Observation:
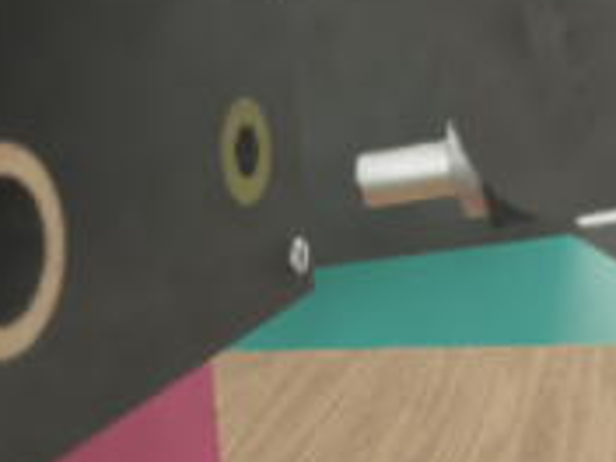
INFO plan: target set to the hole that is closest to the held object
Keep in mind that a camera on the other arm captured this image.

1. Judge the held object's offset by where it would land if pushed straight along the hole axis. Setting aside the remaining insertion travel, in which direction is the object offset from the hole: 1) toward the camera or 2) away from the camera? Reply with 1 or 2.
1

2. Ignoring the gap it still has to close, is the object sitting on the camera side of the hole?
Yes

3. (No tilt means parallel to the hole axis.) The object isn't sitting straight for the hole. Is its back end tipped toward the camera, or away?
Away

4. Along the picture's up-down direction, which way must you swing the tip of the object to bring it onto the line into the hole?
Upward

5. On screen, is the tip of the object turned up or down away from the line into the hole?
down

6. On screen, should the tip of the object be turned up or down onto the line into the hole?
up

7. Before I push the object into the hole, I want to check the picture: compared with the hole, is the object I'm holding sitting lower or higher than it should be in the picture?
lower

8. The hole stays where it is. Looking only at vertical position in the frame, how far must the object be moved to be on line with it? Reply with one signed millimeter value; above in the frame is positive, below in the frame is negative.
+3.4 mm
